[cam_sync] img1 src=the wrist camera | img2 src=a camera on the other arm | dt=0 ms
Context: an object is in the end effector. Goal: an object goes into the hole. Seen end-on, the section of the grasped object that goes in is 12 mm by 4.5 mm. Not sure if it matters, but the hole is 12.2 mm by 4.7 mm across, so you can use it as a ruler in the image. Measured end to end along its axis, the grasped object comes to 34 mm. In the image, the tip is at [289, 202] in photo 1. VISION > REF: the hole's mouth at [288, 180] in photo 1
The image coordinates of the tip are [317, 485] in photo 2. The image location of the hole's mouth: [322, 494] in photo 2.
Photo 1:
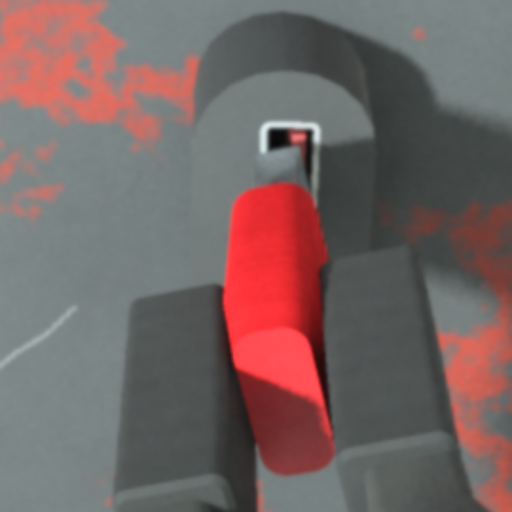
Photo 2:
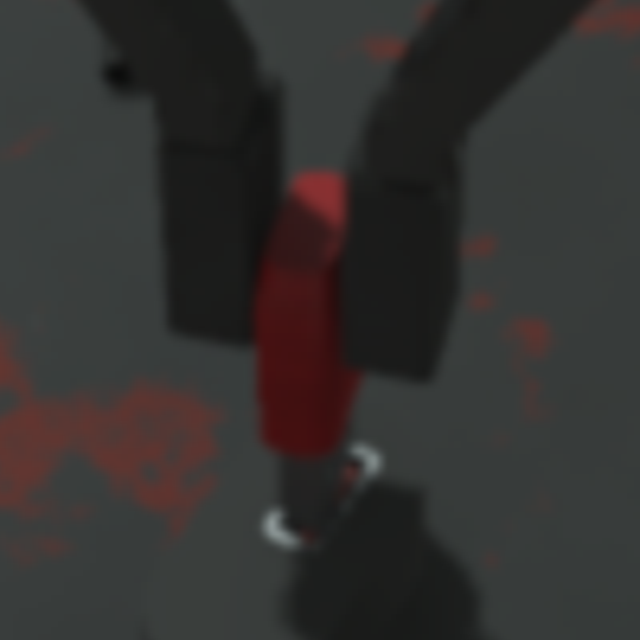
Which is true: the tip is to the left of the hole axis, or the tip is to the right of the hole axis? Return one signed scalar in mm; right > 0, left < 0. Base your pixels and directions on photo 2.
0

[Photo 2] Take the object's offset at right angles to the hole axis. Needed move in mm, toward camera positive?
-1 mm

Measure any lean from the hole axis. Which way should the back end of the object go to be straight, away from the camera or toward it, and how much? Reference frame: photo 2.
Toward the camera, 5 degrees.

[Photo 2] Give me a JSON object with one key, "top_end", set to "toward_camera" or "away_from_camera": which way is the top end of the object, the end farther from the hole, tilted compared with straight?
{"top_end": "away_from_camera"}

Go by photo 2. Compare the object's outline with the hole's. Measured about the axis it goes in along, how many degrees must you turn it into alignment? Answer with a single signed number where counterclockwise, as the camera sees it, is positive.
-14 degrees

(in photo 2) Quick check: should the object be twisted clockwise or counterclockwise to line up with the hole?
clockwise

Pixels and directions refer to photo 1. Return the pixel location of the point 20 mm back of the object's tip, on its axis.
[286, 311]

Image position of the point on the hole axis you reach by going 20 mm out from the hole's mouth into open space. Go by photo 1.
[296, 299]

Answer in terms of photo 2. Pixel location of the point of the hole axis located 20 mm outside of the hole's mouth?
[321, 358]

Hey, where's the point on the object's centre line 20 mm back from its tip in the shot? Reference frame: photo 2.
[314, 333]

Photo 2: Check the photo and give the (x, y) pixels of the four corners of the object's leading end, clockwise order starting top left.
[310, 438], [355, 446], [324, 534], [278, 525]

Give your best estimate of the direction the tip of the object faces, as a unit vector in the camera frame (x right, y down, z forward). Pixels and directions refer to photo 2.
[0.03, 0.81, 0.58]

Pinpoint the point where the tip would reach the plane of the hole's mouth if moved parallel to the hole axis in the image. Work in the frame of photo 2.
[317, 501]

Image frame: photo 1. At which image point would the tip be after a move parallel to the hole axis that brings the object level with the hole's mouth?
[288, 189]
